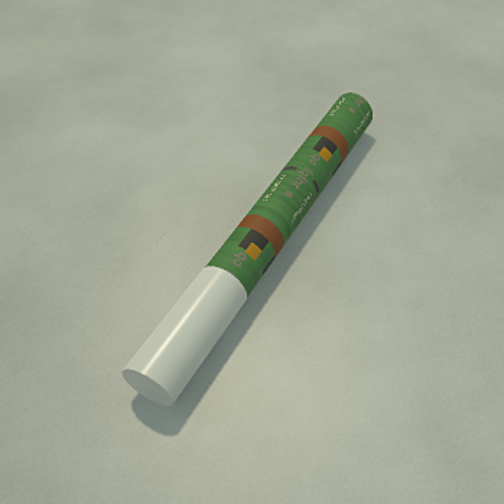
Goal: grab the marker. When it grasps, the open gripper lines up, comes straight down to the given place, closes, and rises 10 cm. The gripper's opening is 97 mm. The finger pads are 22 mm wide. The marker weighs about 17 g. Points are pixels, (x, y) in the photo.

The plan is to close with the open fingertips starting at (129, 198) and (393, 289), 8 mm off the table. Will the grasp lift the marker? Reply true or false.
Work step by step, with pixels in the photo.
Way in: clear.
The fingers overlap it by 8 mm from their tips.
Width at the pads: 15 mm
Once gripped, the pads press on it about 5° from head-on.
Weight: about 17 g
Center of mass: (270, 224), 10 mm horizontally from the middle of where it's gripped
The pads can hold that.
Answer: true
